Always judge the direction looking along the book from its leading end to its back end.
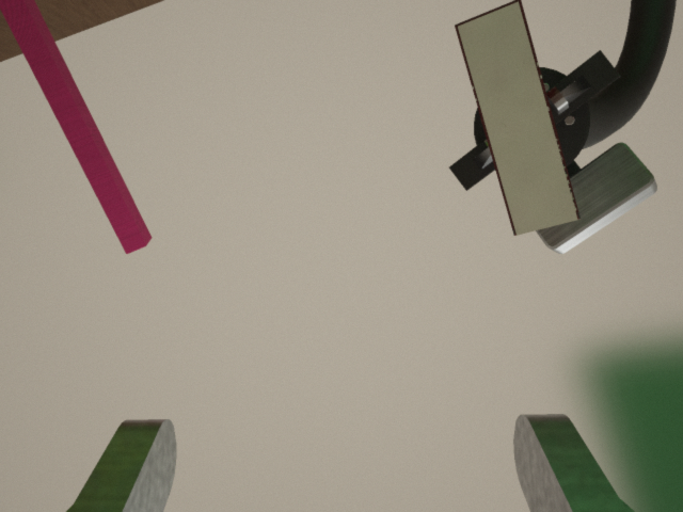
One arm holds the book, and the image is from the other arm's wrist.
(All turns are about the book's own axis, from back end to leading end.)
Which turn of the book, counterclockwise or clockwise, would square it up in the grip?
Counterclockwise

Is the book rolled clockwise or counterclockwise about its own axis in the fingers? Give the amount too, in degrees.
Clockwise, 21°

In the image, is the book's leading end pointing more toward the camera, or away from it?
Toward
